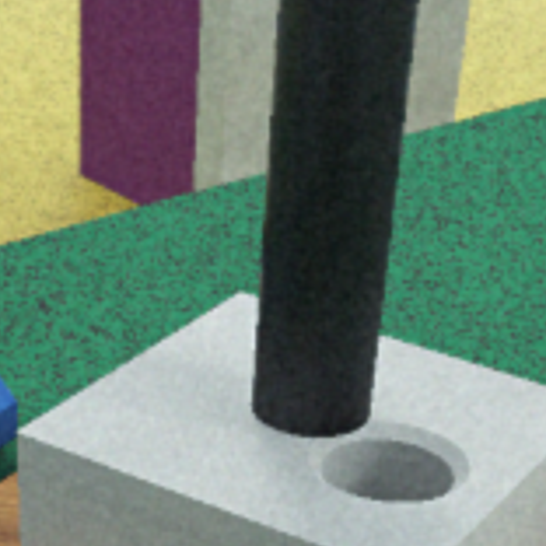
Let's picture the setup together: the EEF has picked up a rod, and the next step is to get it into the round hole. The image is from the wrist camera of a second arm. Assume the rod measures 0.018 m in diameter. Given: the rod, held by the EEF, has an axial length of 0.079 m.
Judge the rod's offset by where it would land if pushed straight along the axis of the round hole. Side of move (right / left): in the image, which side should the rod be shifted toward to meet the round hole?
Right
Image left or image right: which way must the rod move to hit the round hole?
Image right
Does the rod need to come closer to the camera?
Yes.
